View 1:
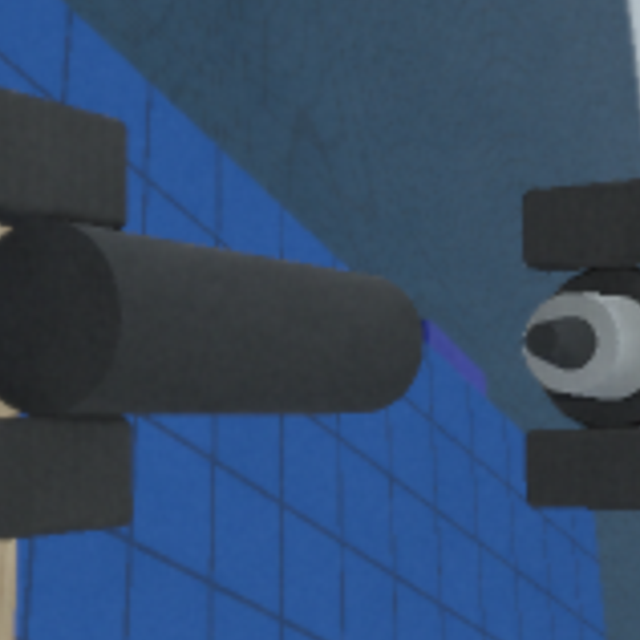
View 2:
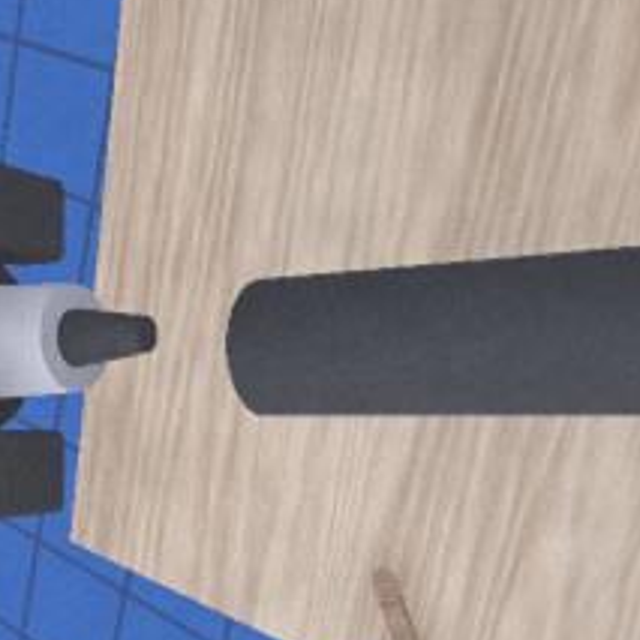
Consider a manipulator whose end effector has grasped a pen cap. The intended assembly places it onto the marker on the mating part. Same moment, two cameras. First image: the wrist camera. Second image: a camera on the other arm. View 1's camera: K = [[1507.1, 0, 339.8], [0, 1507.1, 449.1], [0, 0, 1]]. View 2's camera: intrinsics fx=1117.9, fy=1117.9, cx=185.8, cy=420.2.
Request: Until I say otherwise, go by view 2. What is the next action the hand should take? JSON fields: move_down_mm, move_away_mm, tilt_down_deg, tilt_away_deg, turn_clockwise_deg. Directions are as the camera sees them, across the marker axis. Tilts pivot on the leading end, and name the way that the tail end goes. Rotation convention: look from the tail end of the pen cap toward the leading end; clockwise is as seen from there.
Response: {"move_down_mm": -2.1, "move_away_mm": -21.4, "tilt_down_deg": 0, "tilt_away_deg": 1, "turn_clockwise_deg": 0}
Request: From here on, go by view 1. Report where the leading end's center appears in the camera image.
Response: (362, 344)
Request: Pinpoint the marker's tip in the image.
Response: (540, 339)
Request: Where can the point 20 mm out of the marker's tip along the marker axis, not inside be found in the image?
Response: (465, 331)
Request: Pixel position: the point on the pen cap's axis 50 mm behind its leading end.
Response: (96, 322)
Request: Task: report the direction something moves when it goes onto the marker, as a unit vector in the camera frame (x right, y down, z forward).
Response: [0.48, -0.02, 0.88]
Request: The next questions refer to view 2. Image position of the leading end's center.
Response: (262, 347)
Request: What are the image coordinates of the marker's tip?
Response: (147, 334)
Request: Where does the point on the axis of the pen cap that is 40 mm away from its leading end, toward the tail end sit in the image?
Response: (621, 331)
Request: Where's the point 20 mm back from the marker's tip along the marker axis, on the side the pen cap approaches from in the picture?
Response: (325, 324)
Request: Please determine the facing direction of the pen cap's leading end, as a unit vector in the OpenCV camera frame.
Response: [-0.82, 0.00, 0.58]
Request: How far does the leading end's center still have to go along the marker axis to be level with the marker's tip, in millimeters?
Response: 0.6 mm
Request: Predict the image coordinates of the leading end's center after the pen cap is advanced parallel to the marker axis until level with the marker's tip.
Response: (257, 348)
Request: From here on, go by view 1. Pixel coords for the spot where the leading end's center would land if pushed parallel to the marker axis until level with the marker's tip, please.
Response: (364, 344)
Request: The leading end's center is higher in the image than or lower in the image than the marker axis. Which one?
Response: Lower
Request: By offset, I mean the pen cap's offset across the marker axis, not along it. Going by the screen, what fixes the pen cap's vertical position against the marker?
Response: Bring it higher
